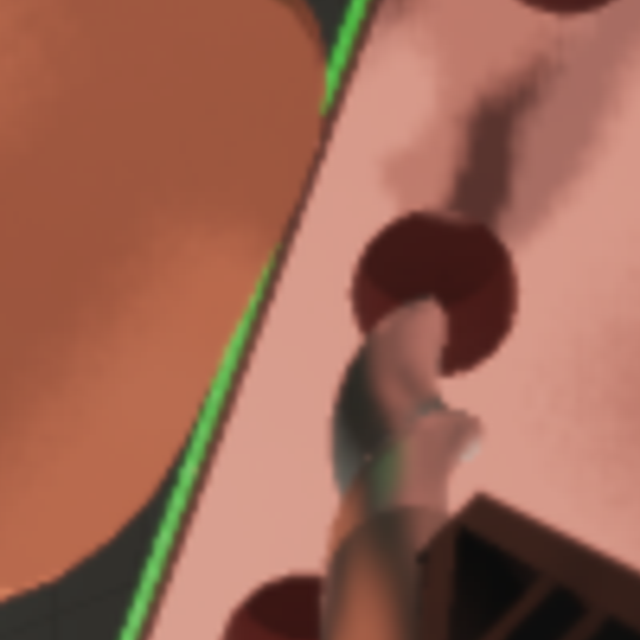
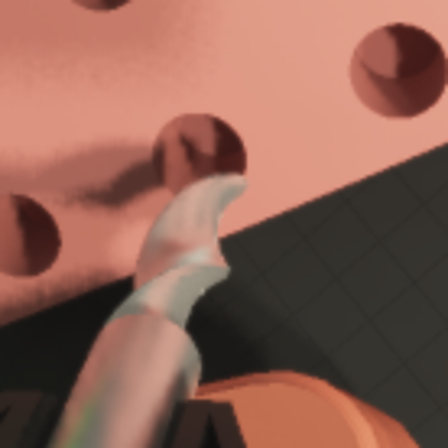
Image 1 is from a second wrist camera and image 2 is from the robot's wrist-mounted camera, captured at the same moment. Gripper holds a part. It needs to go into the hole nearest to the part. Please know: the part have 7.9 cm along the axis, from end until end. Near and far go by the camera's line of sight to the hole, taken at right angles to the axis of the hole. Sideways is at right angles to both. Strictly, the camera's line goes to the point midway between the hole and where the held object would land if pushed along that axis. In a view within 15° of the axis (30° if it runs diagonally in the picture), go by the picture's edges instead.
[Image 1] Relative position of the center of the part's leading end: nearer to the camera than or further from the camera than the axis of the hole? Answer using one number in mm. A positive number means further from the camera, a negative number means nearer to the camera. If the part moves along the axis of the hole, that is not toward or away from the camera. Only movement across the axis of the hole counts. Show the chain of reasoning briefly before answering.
Image 1: leading end at (404, 364), hole at (435, 293)
Image 2: leading end at (210, 193), hole at (199, 158)
Let g be the gap along the axis, d the offset away from image 1's camera, and s the offset to the right in image 1
s ≈ -2.7 mm
In image 1 it looks 4.8 mm out along the axis: 0.26 g + 0.96 d + 0.02 s = 4.8
In image 2 it looks 3.5 mm out along the axis: 0.37 g - 0.89 d - 0.28 s = 3.5
Solving: g = 11.9 mm, d = 1.8 mm
=> 1.8

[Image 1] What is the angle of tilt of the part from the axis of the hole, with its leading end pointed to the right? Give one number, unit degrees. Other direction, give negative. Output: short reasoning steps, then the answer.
Leading end at (404, 364)
30 mm back along its center line: (409, 508)
If it were straight, that would be at (409, 508)
The difference has a component of 0.0 px to the right
At about 16.09 px/mm, that's 0.0 / 16.09 = 0.0 mm
Its back end leans asin(0.0 / 30) = 0° that way
=> 0
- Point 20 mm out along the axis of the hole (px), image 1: (441, 371)
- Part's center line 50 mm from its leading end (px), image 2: (135, 391)
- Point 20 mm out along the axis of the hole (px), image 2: (175, 214)
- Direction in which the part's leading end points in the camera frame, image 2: [0.02, -0.22, 0.97]
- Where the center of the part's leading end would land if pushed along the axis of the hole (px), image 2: (222, 162)
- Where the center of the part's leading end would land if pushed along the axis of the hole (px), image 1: (402, 319)

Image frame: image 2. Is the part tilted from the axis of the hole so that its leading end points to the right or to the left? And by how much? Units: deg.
0 deg
